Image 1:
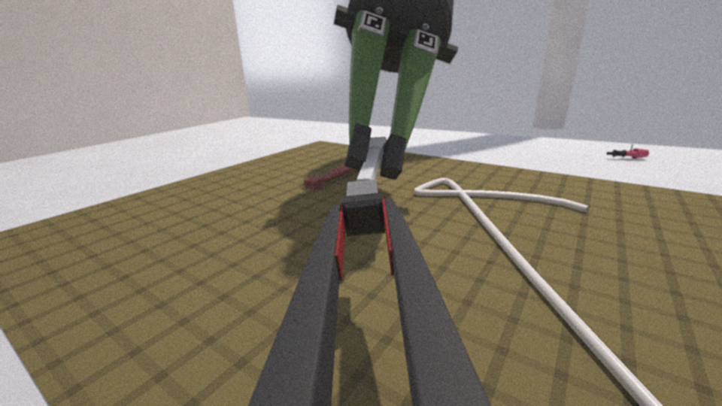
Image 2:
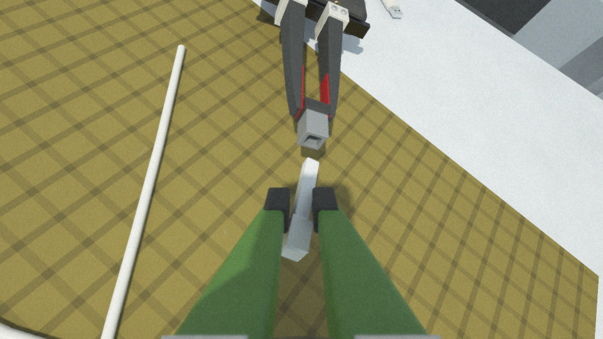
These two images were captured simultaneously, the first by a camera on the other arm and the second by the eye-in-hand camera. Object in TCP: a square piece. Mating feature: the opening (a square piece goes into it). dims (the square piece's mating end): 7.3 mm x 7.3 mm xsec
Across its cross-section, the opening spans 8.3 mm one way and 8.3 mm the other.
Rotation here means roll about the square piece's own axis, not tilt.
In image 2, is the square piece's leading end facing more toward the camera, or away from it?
away
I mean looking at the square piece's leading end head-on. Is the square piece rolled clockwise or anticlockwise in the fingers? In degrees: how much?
anticlockwise, 25°
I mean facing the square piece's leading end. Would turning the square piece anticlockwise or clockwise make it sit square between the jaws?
clockwise
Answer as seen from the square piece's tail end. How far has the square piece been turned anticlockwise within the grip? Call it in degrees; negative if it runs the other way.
-25
